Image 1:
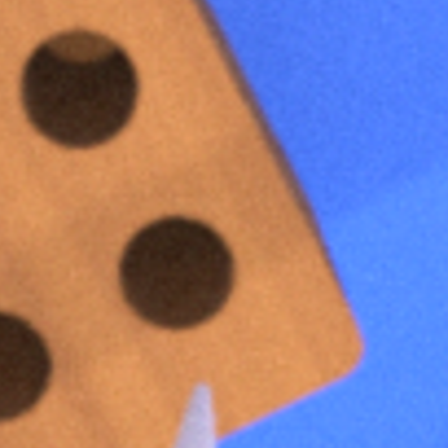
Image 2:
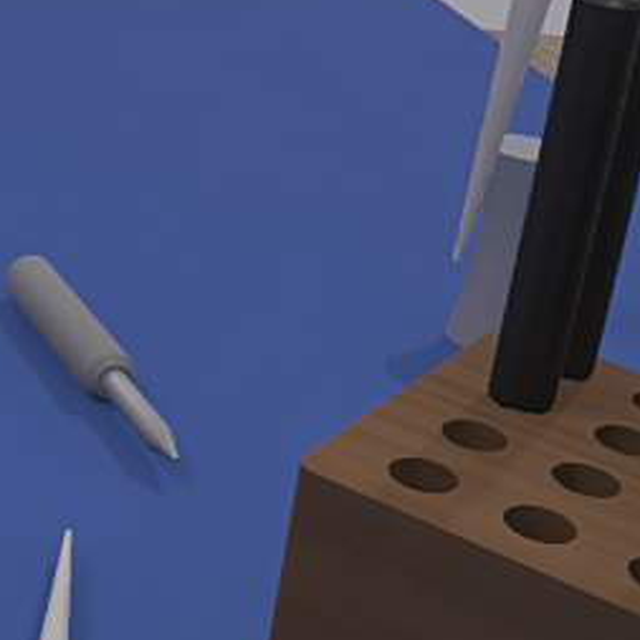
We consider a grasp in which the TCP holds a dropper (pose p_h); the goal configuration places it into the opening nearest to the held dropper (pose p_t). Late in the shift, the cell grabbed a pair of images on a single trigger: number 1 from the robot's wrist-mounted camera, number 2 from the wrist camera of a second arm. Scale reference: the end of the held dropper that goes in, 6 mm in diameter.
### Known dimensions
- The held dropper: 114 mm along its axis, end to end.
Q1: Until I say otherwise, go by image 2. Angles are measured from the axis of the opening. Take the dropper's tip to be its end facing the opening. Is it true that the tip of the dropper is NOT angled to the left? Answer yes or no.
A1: no

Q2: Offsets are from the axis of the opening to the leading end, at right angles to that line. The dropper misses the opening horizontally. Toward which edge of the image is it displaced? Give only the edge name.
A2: left
